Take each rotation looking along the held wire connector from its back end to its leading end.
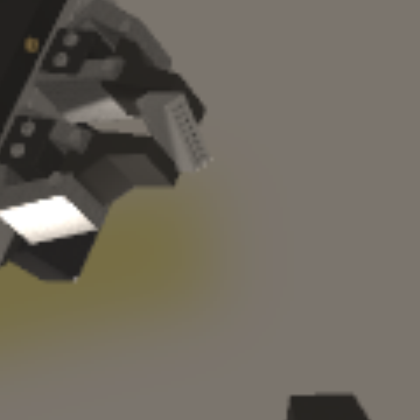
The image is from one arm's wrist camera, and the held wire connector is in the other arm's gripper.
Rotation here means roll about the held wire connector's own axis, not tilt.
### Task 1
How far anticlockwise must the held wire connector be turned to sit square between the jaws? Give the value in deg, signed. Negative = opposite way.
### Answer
-28.8
